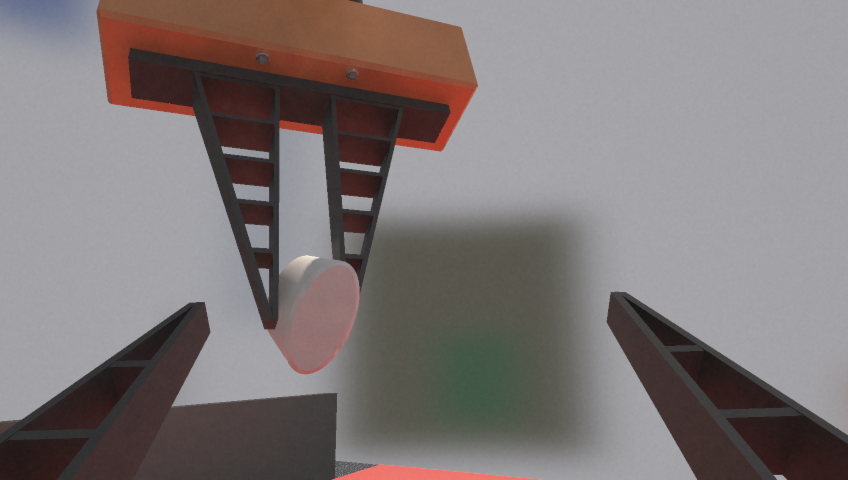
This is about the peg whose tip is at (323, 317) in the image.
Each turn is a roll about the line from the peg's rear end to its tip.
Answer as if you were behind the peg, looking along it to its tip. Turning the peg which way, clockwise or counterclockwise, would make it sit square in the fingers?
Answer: clockwise
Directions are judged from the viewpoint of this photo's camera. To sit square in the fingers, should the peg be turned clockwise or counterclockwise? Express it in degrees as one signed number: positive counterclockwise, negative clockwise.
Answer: 18
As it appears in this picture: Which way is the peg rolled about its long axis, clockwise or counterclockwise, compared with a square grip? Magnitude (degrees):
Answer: clockwise, 18°
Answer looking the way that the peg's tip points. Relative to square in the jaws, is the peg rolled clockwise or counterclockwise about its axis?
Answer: counterclockwise
